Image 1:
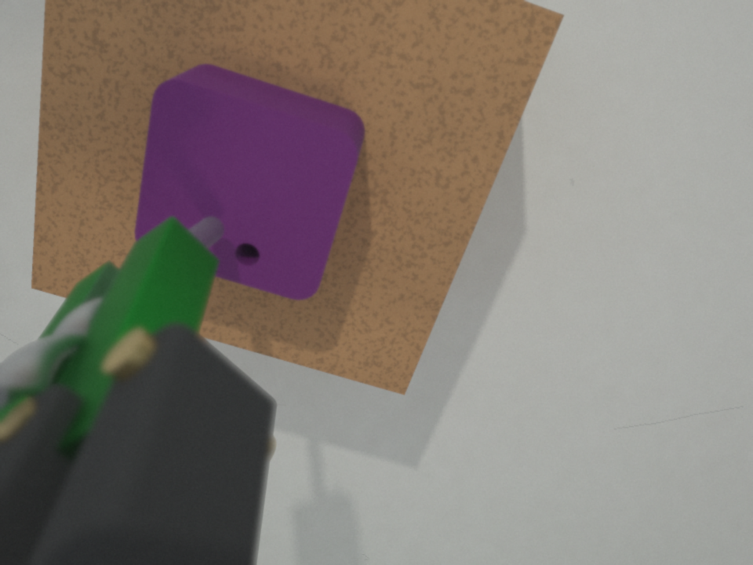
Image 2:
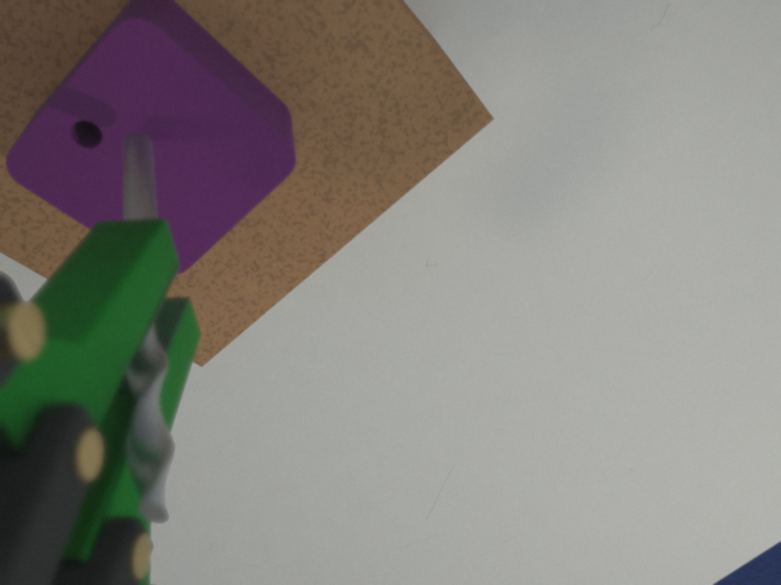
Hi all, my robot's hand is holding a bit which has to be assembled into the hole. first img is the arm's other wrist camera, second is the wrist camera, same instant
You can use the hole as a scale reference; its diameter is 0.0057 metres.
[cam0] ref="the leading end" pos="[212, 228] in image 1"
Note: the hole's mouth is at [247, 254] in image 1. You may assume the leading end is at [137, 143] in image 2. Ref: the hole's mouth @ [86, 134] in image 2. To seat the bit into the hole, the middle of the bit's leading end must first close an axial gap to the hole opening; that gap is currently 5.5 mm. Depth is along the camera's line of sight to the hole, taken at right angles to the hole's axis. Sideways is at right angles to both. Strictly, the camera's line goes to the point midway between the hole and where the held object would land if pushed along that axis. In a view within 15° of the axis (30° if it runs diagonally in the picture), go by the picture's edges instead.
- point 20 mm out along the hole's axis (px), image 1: [223, 296]
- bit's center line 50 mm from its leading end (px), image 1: [111, 307]
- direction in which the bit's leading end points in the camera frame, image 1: [0.03, -0.30, 0.95]
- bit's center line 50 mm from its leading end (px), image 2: [145, 332]
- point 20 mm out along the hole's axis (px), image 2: [62, 183]
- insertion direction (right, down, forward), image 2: [-0.16, -0.60, 0.78]
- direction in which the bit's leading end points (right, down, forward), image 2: [-0.29, -0.67, 0.68]
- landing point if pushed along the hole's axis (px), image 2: [141, 131]
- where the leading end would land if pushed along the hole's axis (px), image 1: [219, 218]
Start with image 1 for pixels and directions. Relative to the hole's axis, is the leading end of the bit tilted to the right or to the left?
left
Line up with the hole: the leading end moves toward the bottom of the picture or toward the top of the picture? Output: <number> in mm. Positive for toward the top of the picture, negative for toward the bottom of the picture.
-9
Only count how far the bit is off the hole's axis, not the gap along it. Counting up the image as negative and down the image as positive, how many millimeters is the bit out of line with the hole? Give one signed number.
-9 mm
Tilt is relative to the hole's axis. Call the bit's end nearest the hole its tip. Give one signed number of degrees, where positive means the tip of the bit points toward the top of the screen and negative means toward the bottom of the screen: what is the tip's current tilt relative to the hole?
-10
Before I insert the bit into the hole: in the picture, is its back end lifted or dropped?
Lifted
